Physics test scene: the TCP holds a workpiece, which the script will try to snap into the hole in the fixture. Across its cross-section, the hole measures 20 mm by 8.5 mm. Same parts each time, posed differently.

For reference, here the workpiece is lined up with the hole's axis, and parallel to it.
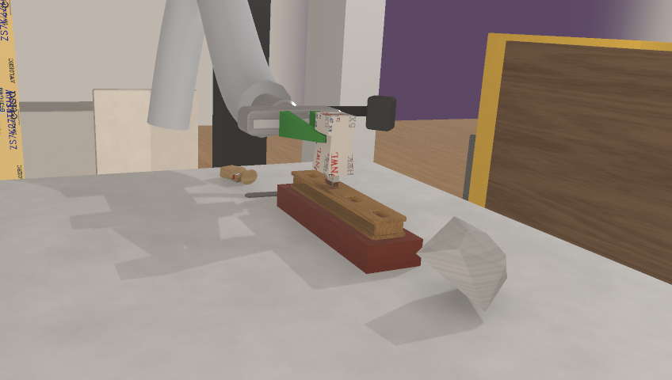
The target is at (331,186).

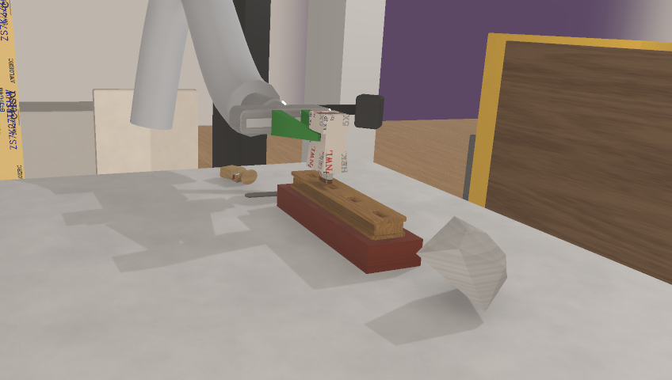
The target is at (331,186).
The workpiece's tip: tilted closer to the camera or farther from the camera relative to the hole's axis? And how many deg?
0°
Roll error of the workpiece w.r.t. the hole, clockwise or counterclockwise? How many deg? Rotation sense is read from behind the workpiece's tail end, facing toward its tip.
3° counterclockwise
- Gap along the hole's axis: 1.4 mm

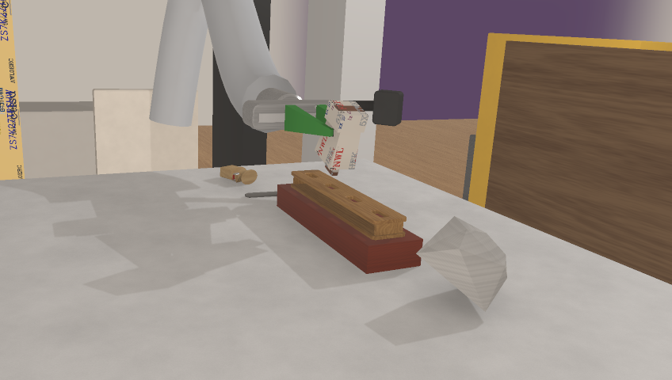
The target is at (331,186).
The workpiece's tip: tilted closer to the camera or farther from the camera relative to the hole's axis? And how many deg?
16° farther
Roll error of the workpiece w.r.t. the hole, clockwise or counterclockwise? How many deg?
1° counterclockwise
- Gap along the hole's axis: 15.9 mm

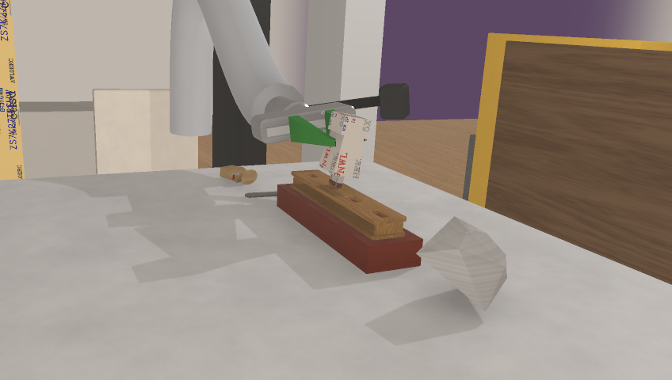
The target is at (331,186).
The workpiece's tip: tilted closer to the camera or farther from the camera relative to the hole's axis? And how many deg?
4° closer
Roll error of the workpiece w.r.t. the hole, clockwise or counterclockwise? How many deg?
2° clockwise
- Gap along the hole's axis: 2.8 mm

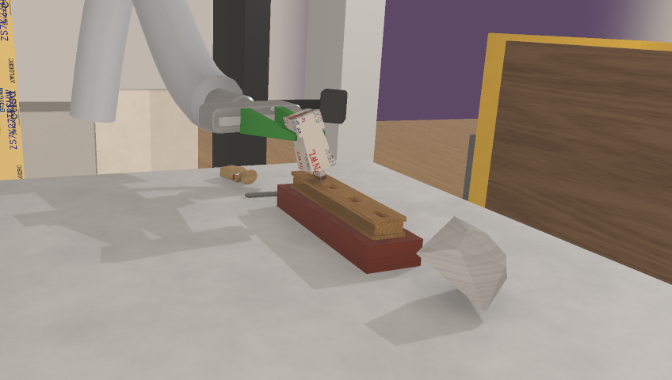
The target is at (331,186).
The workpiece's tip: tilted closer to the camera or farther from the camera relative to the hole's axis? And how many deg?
5° farther
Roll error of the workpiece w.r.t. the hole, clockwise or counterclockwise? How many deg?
0°
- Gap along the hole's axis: 1.9 mm

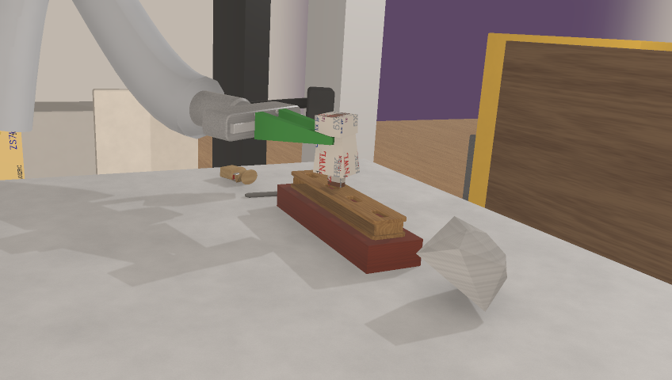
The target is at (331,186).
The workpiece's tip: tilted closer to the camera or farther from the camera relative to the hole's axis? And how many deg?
2° farther
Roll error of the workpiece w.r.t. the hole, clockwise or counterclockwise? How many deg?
27° counterclockwise
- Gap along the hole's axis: 2.8 mm

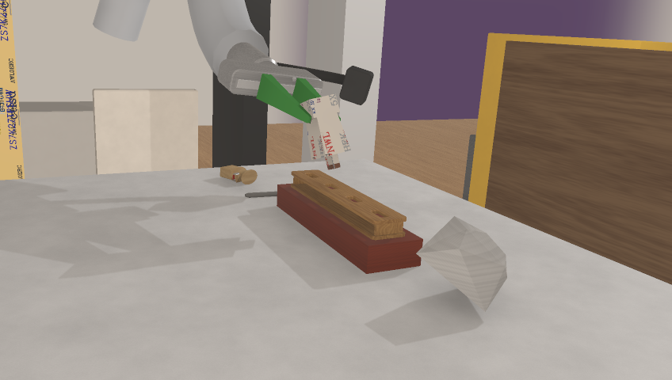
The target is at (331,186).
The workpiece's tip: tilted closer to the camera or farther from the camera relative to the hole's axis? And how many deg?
11° closer
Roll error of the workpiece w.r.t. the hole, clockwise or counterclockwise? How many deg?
1° clockwise
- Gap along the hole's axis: 19.5 mm

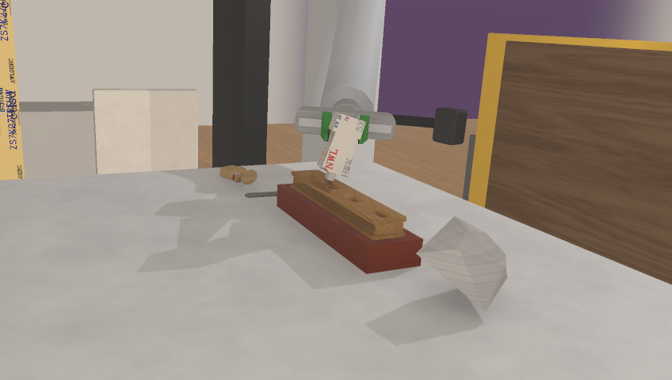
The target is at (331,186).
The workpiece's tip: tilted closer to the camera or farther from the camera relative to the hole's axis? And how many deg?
7° closer
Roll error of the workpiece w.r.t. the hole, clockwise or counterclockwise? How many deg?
20° clockwise
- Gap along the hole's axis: 1.8 mm
